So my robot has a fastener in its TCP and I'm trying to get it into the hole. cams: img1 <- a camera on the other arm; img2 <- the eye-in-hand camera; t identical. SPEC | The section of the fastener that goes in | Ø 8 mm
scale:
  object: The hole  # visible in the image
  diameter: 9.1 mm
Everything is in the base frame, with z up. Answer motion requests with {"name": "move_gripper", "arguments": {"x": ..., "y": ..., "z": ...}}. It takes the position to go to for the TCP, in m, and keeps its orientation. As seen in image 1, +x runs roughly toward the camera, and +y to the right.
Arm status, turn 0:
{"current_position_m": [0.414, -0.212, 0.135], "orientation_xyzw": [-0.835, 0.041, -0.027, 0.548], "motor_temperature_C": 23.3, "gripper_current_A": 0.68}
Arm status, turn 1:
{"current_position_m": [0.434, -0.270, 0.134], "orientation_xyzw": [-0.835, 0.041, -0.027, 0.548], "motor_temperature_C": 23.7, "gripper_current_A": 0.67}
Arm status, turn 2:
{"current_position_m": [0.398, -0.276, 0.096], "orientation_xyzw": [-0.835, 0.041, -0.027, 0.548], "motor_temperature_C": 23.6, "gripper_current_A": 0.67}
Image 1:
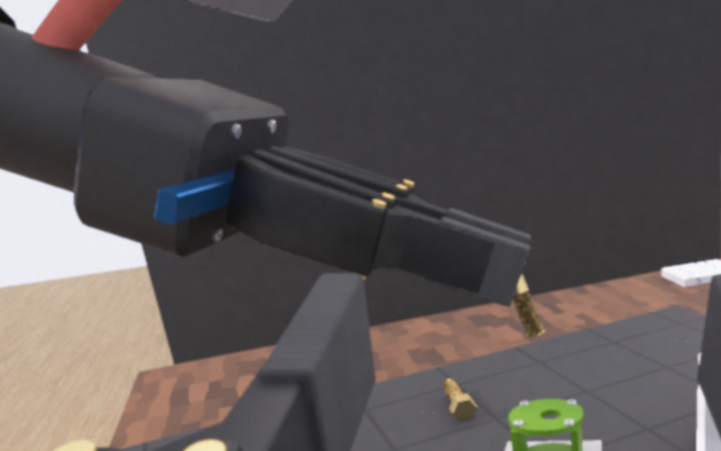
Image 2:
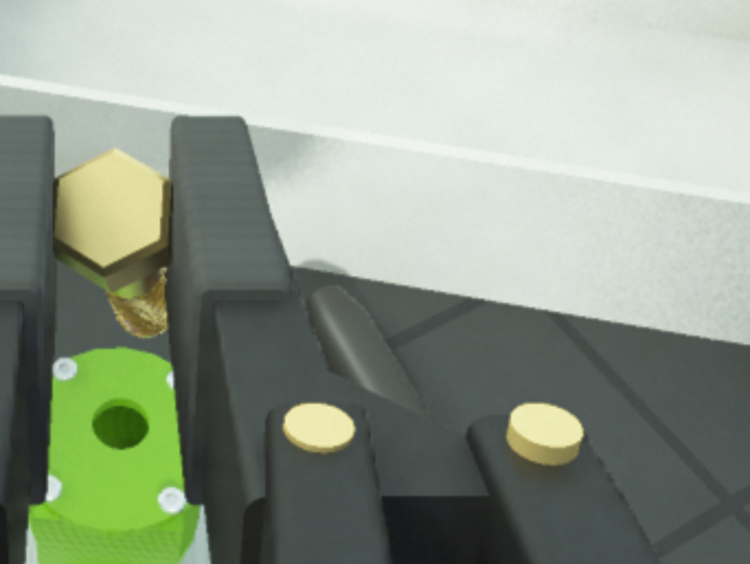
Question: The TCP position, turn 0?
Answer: [0.414, -0.212, 0.135]
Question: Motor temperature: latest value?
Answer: 23.6 C
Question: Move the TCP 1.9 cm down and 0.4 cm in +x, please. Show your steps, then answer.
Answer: Now at [0.398, -0.276, 0.096]
Move by [0.004, 0.000, -0.019]
x: 0.398 + 0.004 = 0.402
y: -0.276 + 0.000 = -0.276
z: 0.096 - 0.019 = 0.077
Answer: {"name": "move_gripper", "arguments": {"x": 0.402, "y": -0.276, "z": 0.077}}
